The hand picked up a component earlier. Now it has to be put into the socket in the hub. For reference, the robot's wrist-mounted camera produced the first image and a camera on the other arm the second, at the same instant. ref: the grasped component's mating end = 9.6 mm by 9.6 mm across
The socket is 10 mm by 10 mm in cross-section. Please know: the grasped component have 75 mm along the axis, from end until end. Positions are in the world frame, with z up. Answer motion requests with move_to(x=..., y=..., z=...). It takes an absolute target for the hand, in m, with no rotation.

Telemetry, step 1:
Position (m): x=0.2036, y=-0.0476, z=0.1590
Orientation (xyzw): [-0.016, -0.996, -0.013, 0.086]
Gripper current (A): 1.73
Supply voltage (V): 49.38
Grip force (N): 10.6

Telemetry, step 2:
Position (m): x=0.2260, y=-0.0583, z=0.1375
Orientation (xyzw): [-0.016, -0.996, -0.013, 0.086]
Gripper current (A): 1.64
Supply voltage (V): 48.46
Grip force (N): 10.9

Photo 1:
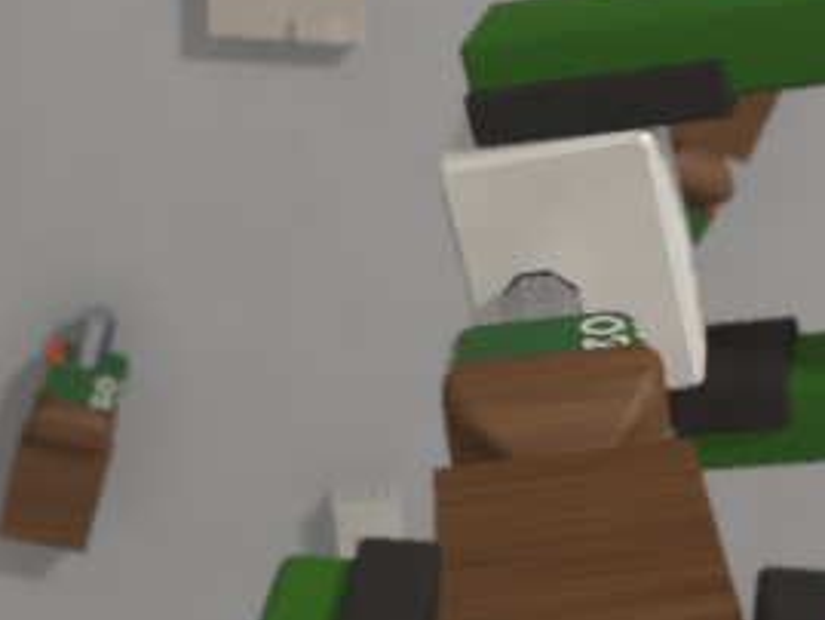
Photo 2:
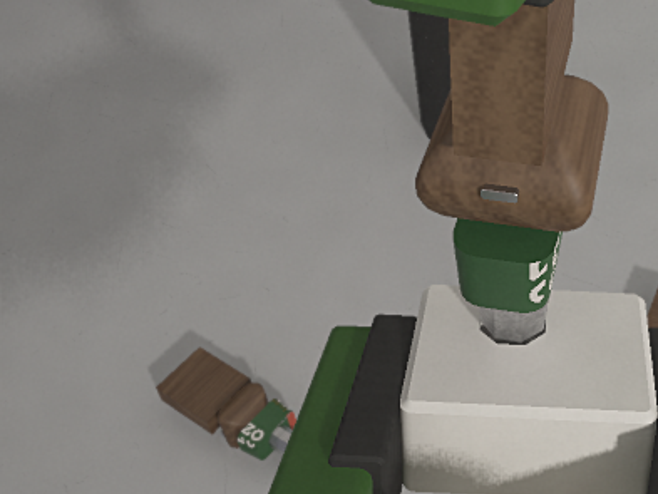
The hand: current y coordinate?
-0.0583 m
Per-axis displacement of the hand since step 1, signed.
x=0.0224, y=-0.0107, z=-0.0215
